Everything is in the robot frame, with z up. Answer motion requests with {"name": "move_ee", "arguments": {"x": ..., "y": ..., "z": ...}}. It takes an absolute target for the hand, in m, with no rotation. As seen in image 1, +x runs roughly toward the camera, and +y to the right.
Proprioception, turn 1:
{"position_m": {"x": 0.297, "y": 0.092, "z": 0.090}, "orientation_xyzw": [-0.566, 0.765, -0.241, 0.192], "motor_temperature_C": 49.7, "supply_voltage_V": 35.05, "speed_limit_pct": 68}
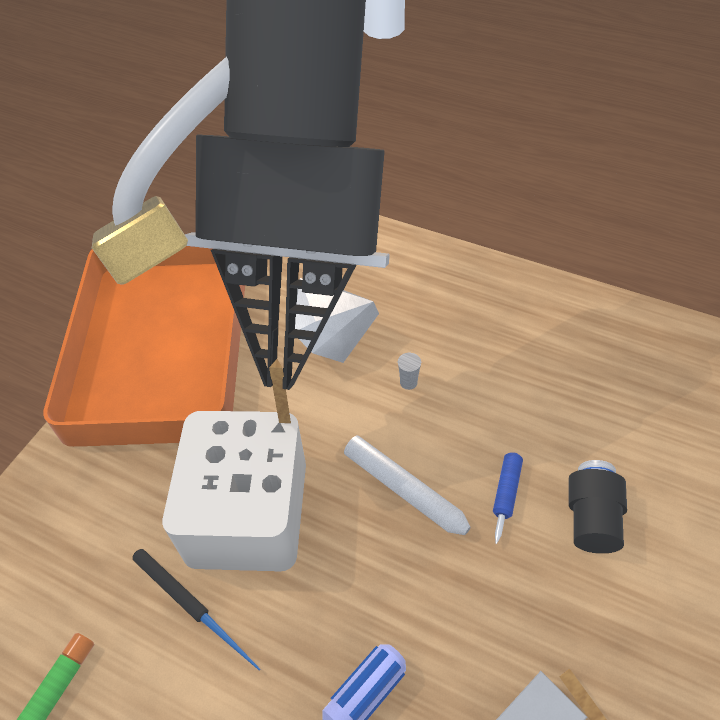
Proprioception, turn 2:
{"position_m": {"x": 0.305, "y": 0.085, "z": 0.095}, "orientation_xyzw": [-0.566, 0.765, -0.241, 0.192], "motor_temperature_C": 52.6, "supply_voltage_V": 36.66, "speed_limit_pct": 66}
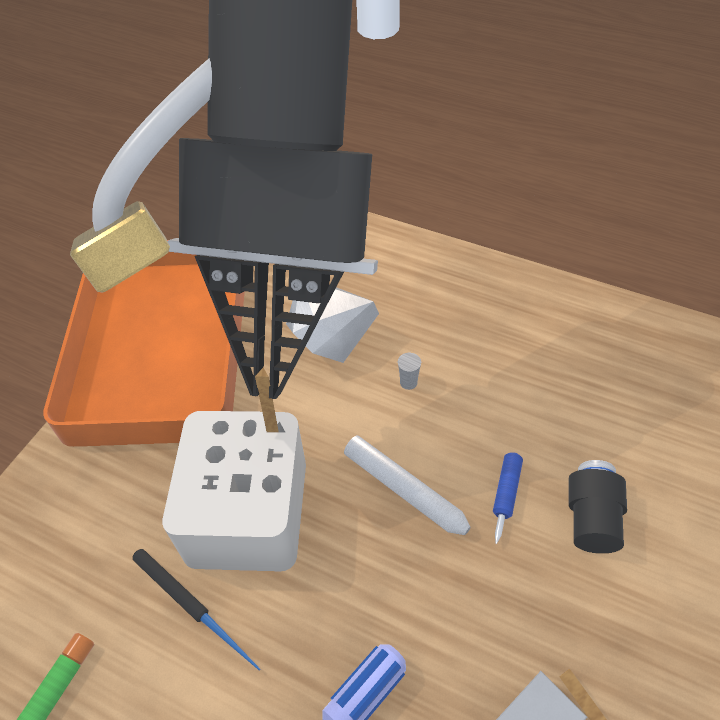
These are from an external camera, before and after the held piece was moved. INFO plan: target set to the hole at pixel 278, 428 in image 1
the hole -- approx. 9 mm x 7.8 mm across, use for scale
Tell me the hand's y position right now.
0.085 m
